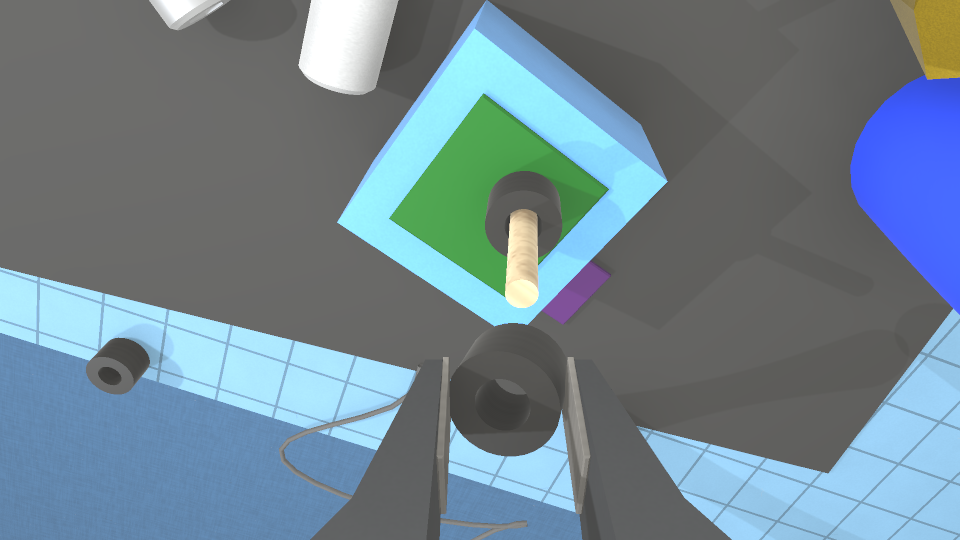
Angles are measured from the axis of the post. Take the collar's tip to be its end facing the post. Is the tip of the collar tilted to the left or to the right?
The tip is tilted to the right.
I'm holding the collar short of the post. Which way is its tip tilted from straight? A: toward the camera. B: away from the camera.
B
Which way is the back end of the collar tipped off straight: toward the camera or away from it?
The back end is tipped toward the camera.
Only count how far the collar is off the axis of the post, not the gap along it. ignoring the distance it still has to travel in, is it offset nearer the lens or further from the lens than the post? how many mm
further from the lens, 5.0 mm
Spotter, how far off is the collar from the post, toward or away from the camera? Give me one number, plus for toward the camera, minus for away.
-5.0 mm
